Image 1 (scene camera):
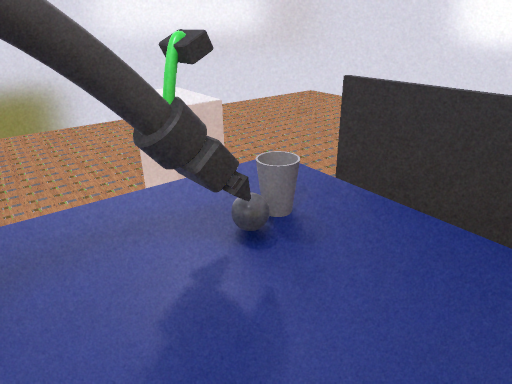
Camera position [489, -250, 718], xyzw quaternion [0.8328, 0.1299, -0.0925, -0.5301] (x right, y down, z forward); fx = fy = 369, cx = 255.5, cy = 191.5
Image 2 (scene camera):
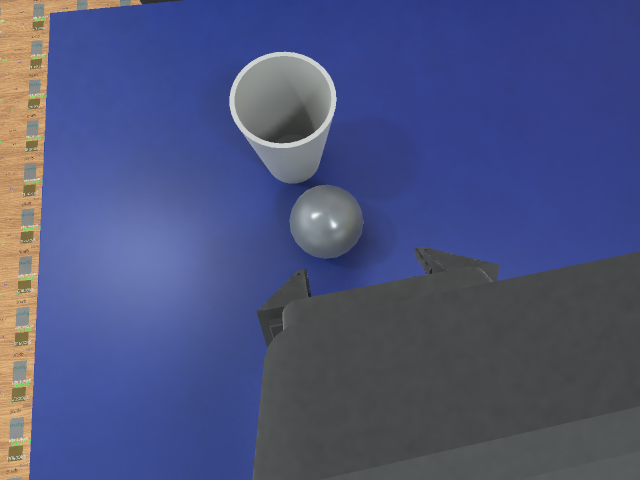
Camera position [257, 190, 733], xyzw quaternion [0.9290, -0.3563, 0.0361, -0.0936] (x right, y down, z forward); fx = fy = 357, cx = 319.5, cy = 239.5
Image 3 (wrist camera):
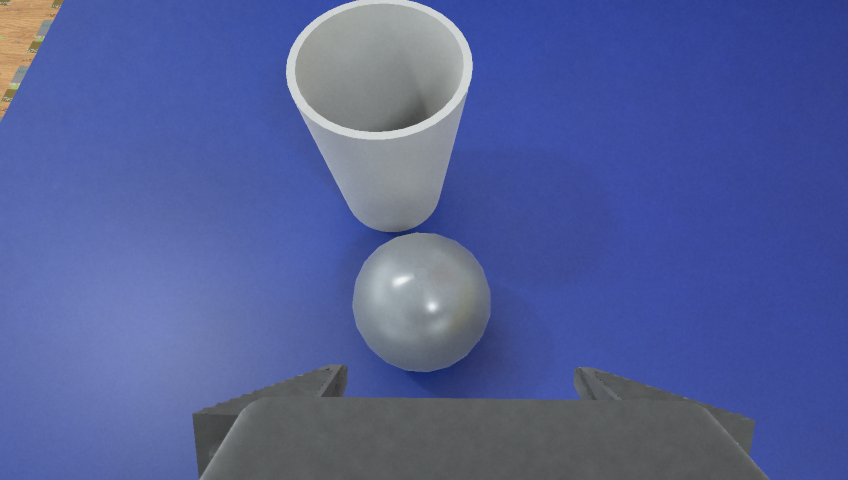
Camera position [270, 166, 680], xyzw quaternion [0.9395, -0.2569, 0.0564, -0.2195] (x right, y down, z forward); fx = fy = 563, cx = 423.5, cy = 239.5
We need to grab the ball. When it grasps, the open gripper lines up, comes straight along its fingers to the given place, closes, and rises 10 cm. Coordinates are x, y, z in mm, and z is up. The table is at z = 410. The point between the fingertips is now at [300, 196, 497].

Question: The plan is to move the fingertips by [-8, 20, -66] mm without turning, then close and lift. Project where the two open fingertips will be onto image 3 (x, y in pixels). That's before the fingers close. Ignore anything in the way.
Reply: [330, 376] and [496, 378]

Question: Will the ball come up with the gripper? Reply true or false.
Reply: false
